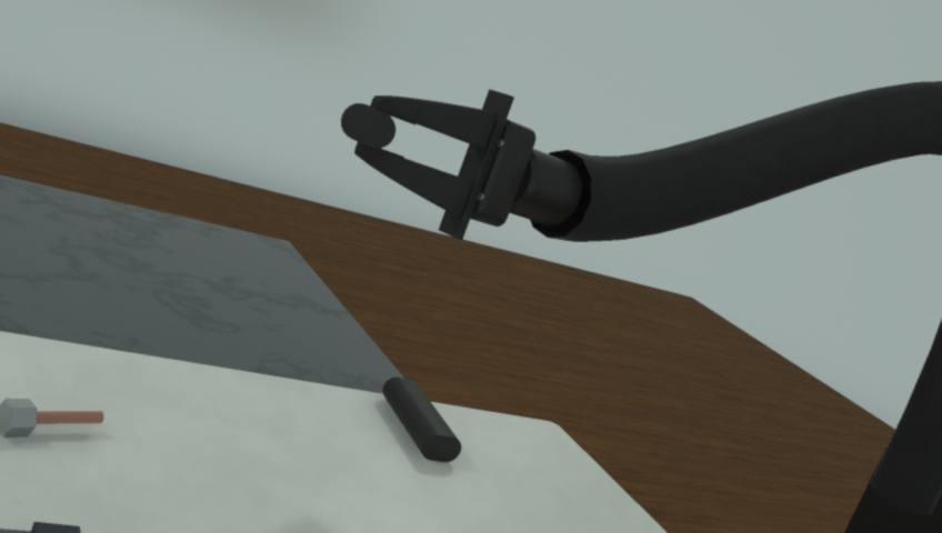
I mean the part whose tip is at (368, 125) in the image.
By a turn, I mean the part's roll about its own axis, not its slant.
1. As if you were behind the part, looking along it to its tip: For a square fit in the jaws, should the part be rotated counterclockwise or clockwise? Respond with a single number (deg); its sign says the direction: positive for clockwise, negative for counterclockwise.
3

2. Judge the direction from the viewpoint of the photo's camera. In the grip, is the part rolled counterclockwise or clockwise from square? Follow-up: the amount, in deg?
Clockwise, 3 degrees

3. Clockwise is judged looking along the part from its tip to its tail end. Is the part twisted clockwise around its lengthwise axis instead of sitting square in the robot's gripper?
Yes
